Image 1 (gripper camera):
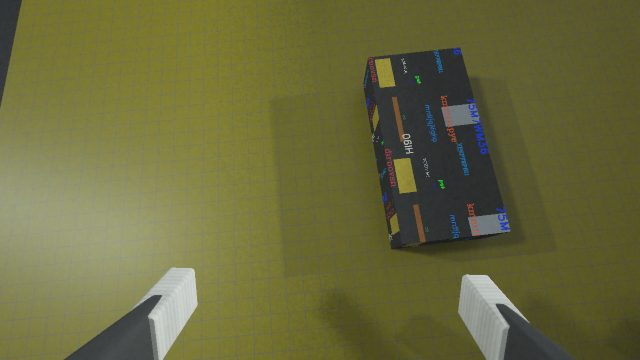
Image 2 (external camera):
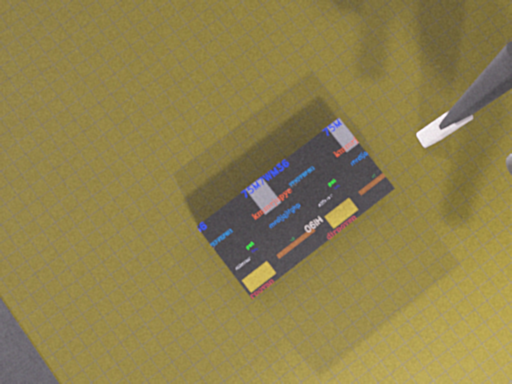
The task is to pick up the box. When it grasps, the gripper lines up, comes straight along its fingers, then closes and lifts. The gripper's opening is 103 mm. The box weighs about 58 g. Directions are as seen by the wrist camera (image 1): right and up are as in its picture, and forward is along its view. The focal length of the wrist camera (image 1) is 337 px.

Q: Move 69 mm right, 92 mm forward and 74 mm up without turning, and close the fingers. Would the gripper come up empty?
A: No.

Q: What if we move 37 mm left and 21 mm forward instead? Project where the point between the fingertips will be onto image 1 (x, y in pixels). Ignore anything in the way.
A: (245, 275)

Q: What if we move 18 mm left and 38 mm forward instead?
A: (289, 266)

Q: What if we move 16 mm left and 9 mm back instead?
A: (284, 299)
